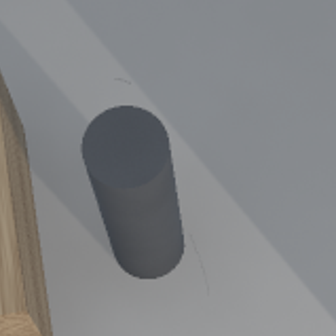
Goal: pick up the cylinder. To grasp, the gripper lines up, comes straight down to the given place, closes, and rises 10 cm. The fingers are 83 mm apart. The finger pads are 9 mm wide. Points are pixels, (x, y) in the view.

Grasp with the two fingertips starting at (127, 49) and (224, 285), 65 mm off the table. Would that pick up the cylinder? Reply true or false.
false
